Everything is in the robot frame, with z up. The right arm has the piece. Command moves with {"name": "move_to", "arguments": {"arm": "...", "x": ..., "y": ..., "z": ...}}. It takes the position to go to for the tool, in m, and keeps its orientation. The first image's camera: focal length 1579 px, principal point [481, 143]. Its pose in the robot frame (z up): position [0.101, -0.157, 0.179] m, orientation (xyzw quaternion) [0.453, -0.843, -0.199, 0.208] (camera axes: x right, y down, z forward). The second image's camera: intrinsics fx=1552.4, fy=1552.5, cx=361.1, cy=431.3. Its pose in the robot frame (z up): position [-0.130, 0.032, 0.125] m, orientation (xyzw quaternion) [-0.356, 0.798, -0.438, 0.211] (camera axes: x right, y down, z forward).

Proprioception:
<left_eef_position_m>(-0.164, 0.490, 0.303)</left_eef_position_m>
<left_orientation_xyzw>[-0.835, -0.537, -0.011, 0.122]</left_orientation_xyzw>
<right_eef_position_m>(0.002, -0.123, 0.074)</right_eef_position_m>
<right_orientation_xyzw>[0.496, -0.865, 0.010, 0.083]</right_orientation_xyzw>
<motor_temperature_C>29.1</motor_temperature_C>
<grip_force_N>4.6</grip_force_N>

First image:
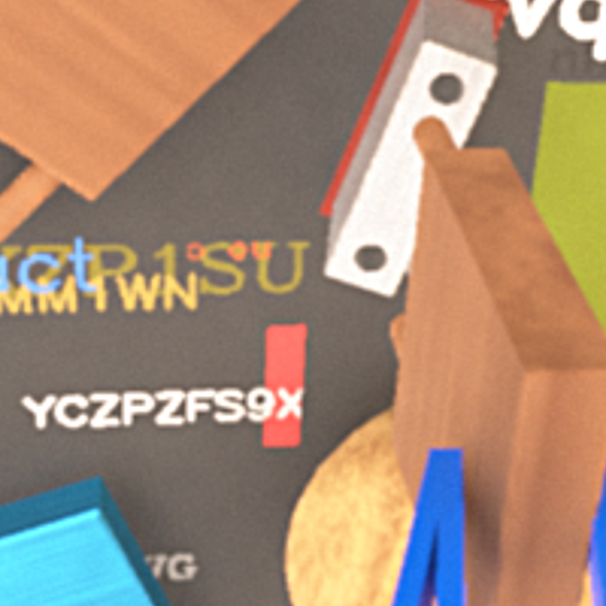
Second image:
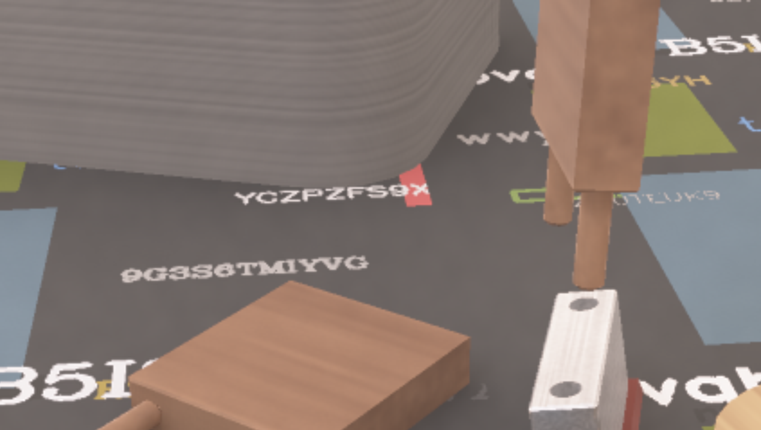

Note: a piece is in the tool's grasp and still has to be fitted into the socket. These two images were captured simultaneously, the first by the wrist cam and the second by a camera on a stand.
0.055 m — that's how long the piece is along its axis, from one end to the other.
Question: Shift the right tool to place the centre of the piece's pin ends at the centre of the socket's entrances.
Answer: {"name": "move_to", "arguments": {"arm": "right", "x": 0.000, "y": -0.123, "z": 0.060}}
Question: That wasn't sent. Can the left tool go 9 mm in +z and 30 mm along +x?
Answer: {"name": "move_to", "arguments": {"arm": "left", "x": -0.134, "y": 0.490, "z": 0.312}}
